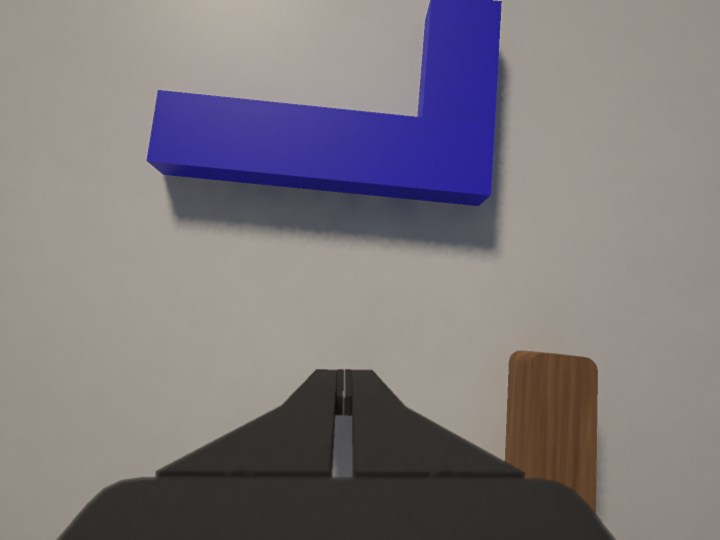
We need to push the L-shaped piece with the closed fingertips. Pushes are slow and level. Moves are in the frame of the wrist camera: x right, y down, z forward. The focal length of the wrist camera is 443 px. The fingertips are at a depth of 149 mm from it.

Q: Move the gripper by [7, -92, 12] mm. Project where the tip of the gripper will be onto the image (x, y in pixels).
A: [364, 117]

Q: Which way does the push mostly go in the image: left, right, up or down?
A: up

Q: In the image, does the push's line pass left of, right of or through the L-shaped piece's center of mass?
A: Through it

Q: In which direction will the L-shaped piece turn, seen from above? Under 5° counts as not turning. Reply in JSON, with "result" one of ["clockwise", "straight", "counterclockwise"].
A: {"result": "straight"}

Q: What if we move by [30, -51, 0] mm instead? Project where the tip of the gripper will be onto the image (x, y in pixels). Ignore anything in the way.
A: [433, 227]
